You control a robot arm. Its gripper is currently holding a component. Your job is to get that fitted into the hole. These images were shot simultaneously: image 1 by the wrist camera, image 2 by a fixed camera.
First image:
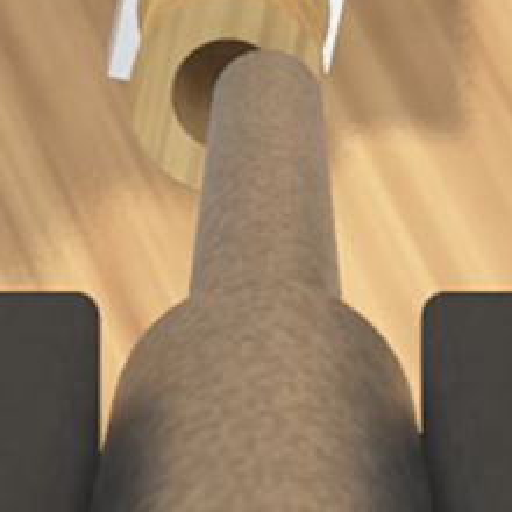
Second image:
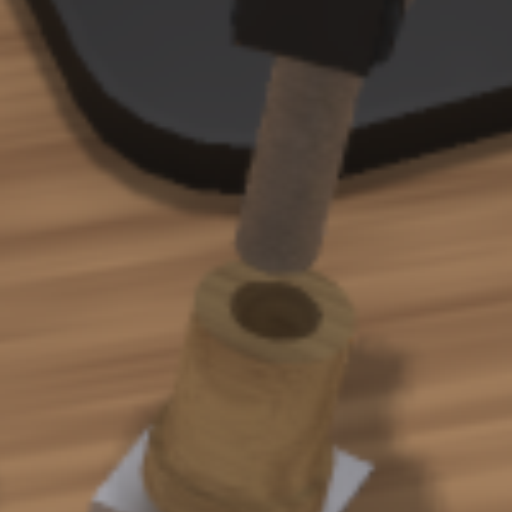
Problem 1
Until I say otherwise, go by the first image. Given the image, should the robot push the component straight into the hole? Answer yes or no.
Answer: No. Shift the component 4 mm left and 2 mm farther from the camera. Then slide it straight in.
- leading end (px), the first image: [267, 104]
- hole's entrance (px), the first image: [228, 94]
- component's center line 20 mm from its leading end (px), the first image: [266, 213]
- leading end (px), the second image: [276, 247]
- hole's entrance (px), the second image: [275, 310]
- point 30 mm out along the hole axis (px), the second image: [318, 132]
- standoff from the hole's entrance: 7 mm
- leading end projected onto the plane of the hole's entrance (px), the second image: [266, 287]
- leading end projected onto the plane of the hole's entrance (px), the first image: [267, 75]
